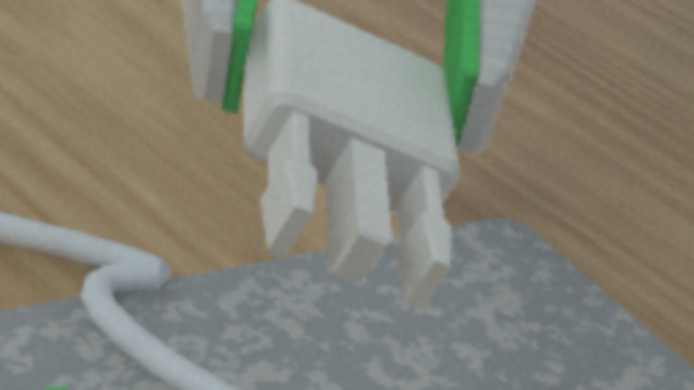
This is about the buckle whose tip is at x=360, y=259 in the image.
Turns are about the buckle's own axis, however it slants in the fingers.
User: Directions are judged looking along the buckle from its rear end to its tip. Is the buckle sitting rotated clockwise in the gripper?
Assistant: no
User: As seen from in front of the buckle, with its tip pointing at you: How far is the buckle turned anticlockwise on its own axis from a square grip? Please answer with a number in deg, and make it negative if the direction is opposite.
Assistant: -17
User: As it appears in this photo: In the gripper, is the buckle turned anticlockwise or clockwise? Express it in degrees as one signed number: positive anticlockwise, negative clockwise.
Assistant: -17
